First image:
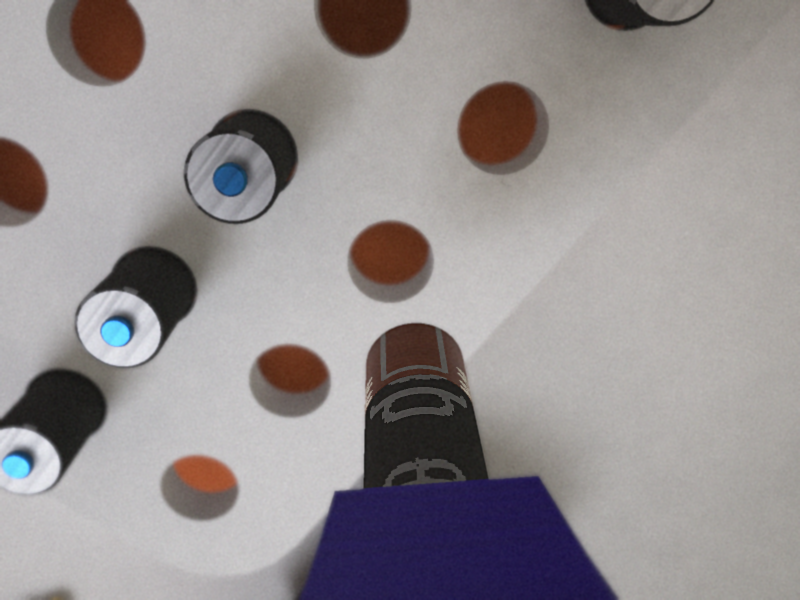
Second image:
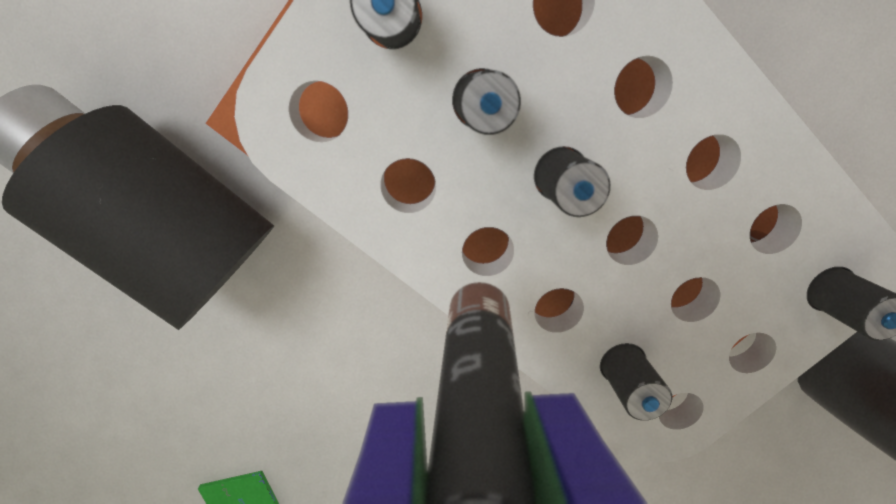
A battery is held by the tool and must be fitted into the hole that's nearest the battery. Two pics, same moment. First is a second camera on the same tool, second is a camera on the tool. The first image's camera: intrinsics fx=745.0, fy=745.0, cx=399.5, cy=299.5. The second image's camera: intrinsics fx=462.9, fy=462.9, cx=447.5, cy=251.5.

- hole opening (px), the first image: (390, 262)
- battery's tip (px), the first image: (414, 364)
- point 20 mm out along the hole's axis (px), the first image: (394, 317)
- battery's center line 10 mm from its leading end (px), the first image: (419, 418)
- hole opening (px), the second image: (487, 251)
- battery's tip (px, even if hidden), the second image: (479, 308)
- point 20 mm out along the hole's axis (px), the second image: (500, 290)
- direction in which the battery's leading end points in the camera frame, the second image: [0.06, -0.34, 0.94]
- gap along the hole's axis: 23.3 mm
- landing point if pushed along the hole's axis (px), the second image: (469, 260)
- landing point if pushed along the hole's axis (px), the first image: (405, 290)
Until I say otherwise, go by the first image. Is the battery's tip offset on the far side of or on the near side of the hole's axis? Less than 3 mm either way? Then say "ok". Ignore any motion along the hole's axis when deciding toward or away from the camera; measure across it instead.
far side
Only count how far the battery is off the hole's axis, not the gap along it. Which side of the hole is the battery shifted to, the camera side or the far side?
The far side, 4.2 mm.
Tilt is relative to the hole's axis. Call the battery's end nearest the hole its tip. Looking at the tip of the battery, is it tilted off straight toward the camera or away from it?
Toward
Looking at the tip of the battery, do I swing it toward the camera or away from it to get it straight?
Away
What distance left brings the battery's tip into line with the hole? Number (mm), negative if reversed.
+1.6
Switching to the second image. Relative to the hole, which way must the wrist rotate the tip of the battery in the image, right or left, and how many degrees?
Left, 5 degrees
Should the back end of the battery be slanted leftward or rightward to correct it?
It should be slanted rightward.
